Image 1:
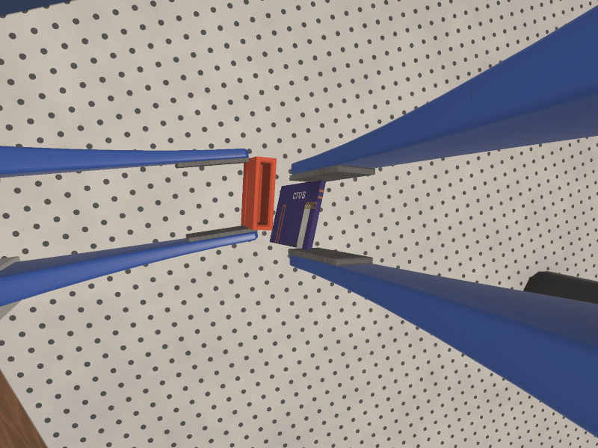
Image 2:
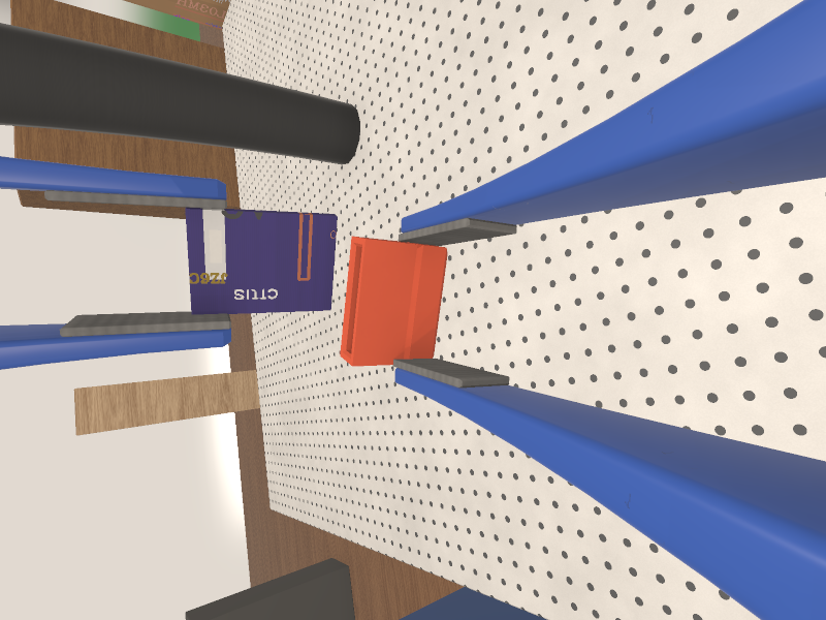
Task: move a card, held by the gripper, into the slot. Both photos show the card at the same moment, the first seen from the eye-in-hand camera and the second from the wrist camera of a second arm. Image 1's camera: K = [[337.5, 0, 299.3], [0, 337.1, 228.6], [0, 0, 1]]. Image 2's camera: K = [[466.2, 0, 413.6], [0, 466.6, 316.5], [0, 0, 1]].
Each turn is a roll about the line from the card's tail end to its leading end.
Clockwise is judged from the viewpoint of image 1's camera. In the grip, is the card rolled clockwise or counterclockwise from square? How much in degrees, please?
12° clockwise

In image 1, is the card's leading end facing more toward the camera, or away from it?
away
